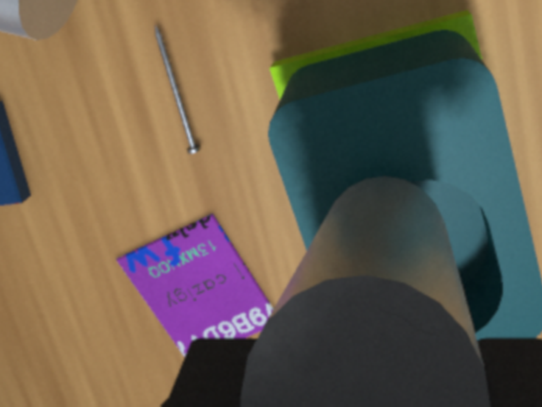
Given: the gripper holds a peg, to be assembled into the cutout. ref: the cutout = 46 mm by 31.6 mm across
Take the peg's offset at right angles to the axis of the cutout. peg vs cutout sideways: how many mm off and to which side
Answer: 11 mm, left
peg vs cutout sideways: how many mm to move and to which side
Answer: 11 mm, right
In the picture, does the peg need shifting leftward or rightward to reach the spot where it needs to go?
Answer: It needs shifting rightward.
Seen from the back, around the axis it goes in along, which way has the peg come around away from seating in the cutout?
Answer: Clockwise
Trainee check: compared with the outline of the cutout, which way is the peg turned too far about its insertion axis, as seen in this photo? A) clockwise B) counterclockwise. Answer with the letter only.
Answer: A
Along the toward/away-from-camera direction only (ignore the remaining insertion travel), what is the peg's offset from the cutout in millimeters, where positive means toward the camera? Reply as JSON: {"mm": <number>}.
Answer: {"mm": 7}
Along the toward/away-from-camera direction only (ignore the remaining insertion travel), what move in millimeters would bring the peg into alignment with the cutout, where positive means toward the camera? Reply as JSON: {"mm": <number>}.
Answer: {"mm": -7}
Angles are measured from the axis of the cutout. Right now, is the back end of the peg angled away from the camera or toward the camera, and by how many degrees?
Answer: Toward the camera, 19 degrees
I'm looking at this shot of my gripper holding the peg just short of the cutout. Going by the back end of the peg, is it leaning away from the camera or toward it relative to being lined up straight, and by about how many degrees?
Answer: Toward the camera, 19°
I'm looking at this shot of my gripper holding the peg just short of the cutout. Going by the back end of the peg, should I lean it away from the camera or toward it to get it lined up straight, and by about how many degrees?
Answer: Away from the camera, 19°
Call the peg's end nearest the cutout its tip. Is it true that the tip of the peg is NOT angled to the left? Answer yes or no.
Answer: yes
